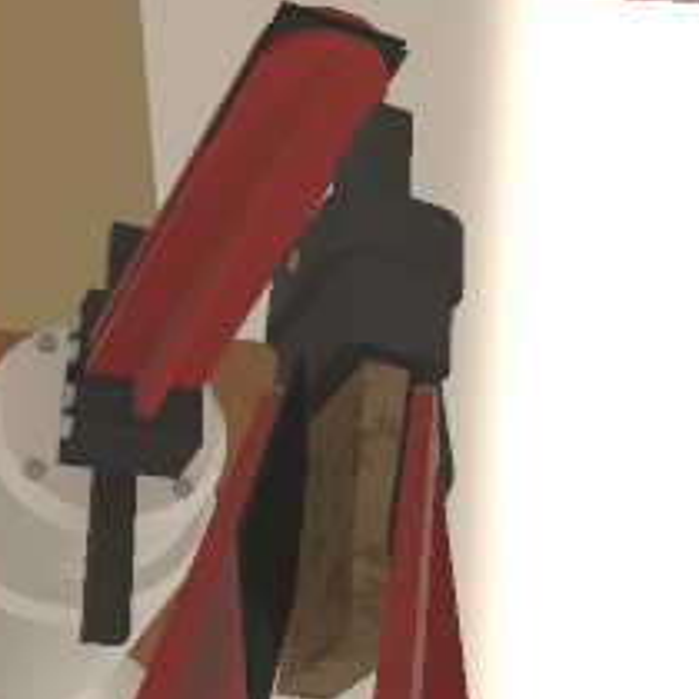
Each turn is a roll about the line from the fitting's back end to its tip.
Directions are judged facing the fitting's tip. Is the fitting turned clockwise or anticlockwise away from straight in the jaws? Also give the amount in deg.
29° anticlockwise

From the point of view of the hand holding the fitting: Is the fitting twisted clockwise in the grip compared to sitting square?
Yes

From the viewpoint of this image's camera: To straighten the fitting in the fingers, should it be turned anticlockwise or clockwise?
Anticlockwise

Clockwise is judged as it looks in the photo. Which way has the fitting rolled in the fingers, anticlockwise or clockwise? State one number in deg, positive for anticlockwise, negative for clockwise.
-29

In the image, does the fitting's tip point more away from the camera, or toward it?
Away
